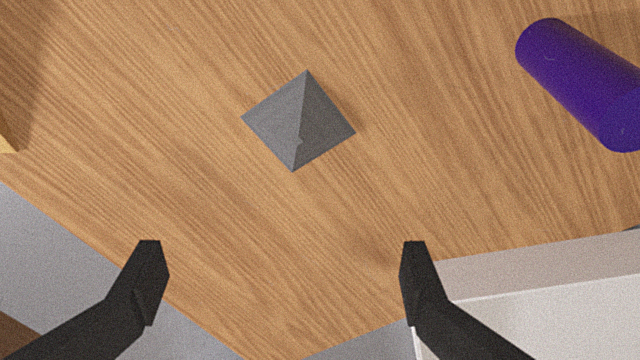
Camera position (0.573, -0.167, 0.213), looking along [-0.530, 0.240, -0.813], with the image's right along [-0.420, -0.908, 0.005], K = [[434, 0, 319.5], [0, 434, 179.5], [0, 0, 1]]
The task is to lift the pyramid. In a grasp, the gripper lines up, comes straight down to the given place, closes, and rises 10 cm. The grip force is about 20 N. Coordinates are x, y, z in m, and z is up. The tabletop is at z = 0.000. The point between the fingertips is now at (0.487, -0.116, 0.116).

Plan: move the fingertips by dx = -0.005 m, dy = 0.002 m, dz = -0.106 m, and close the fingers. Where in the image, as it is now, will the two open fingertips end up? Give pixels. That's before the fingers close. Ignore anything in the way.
(226, 116) and (368, 117)

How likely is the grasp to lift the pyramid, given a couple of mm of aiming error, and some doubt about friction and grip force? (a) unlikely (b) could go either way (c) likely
a
